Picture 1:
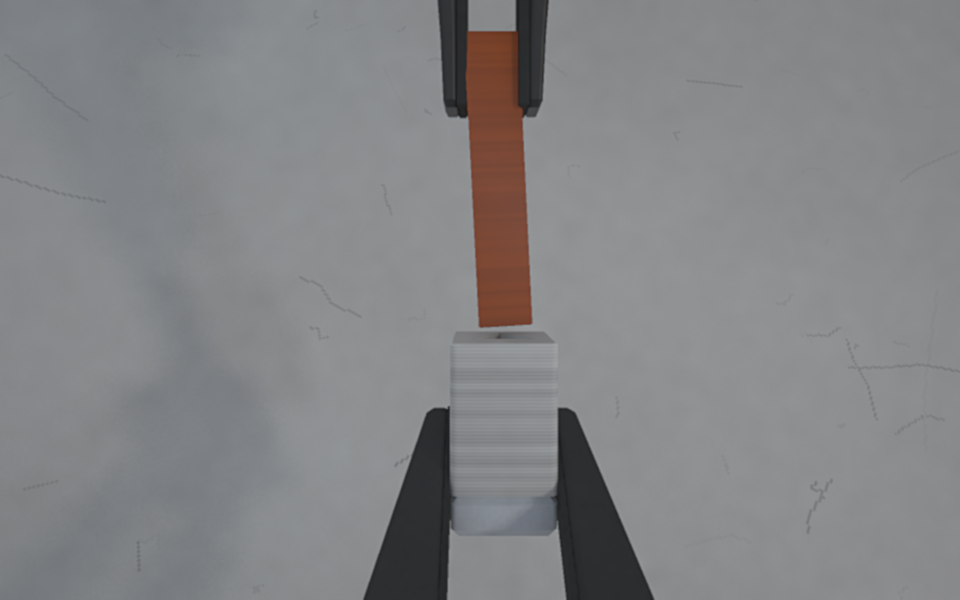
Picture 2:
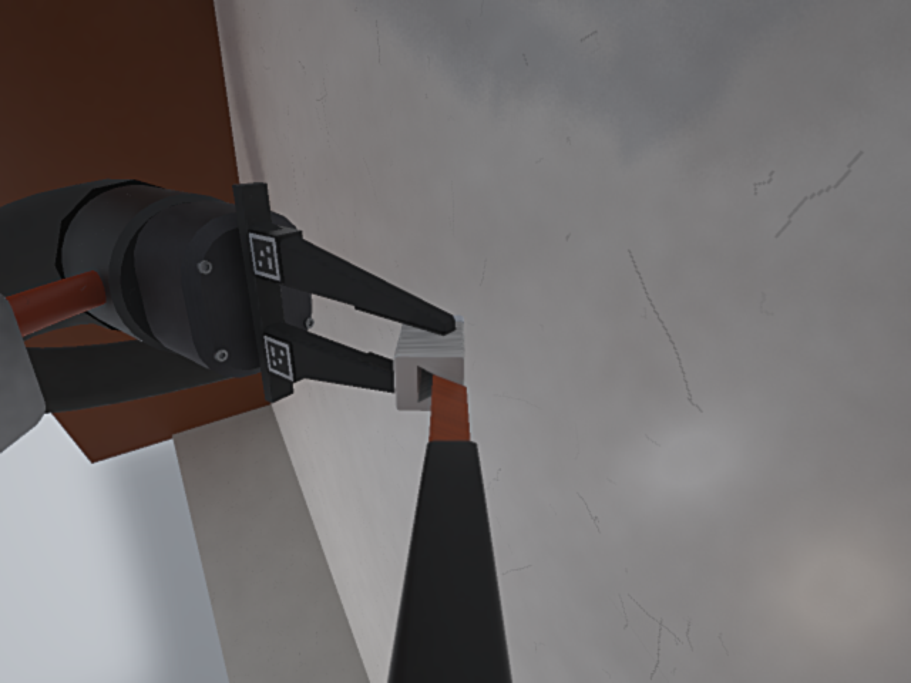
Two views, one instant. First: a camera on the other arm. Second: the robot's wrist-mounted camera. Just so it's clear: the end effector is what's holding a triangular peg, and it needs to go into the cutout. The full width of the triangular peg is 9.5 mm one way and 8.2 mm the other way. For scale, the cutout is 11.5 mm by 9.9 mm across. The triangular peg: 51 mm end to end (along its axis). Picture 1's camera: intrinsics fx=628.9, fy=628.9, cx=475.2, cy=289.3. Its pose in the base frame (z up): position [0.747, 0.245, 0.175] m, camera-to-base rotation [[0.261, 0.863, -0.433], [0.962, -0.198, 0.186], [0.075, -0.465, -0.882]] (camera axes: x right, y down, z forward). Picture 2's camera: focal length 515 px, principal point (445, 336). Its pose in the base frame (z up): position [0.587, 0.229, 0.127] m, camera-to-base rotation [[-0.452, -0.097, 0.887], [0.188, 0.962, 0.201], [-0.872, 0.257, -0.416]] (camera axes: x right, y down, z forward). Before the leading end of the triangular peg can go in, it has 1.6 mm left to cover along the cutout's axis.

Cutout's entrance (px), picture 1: (501, 336)
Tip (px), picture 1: (503, 325)
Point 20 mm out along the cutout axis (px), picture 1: (502, 219)
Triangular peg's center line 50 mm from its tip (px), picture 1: (488, 41)
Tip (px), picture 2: (446, 388)
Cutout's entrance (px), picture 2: (429, 384)
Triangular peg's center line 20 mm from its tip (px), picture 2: (445, 427)
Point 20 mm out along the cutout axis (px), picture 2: (425, 426)
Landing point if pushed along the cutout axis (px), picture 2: (446, 386)
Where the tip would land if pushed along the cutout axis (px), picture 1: (503, 334)
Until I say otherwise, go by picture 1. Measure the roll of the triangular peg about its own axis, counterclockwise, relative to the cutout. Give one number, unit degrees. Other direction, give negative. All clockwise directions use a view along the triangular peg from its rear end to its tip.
8
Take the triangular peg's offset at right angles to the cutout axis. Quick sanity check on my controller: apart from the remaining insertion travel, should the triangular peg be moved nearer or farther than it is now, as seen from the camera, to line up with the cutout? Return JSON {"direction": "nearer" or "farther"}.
{"direction": "nearer"}
